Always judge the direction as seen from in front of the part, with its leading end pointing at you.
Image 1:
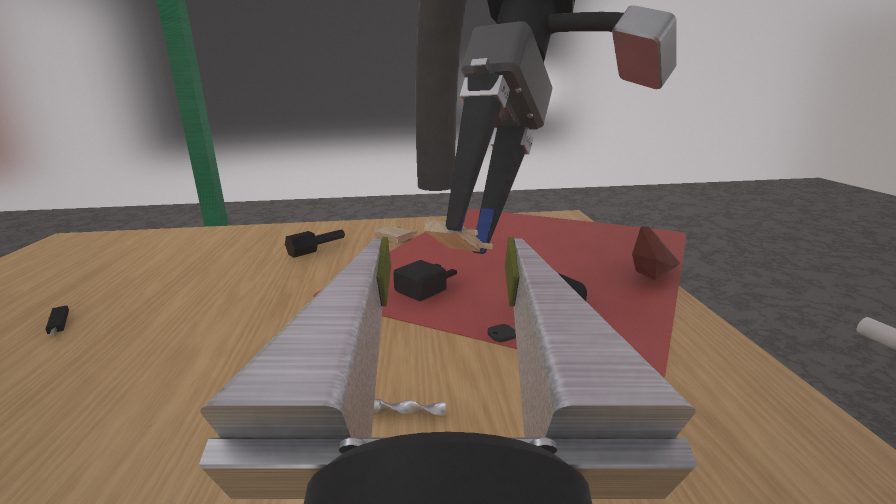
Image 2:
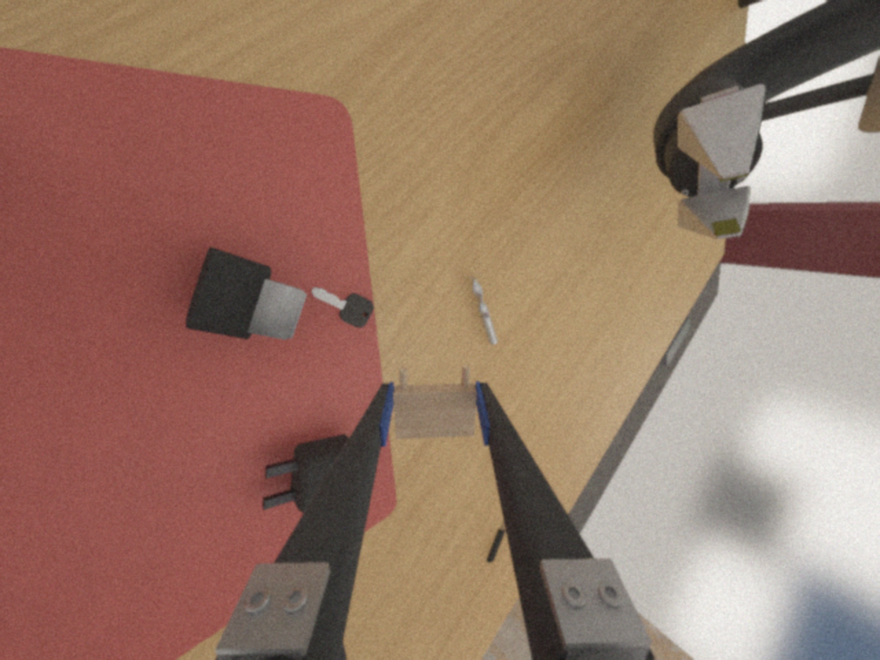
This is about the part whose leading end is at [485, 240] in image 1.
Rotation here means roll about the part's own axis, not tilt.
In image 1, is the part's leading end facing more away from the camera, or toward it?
toward
